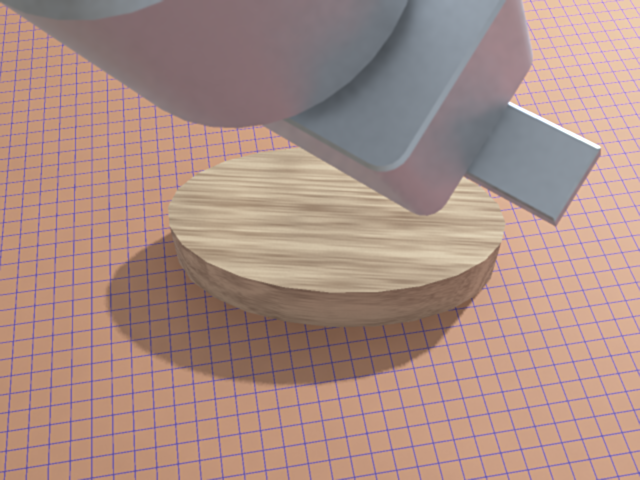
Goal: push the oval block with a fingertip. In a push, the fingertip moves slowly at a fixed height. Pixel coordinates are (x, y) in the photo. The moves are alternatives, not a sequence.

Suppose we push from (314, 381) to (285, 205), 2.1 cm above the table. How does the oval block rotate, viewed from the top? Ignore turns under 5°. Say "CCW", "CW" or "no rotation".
CW

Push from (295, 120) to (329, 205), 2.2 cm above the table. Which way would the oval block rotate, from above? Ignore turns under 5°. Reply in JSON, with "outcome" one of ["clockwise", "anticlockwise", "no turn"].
{"outcome": "no turn"}

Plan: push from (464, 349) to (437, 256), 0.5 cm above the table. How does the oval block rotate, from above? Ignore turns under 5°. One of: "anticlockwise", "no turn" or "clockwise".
anticlockwise

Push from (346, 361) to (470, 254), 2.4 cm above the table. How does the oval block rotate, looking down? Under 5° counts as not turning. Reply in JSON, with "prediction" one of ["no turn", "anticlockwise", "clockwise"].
{"prediction": "anticlockwise"}

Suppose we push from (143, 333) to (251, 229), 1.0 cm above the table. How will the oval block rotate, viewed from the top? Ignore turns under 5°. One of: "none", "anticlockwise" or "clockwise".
clockwise

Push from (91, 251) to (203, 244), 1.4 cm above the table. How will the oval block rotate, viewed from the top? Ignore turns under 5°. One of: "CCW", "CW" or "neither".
neither
